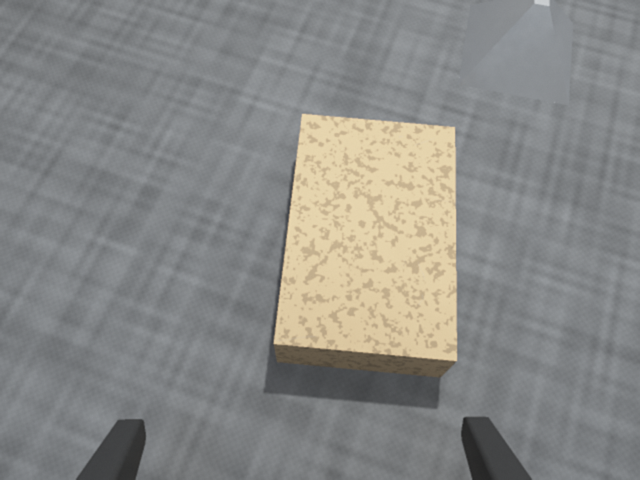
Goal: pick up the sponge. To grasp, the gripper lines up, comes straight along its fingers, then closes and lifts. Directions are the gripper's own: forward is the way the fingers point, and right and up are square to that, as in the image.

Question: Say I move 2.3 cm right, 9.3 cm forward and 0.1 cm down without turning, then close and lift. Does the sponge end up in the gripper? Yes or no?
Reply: Yes
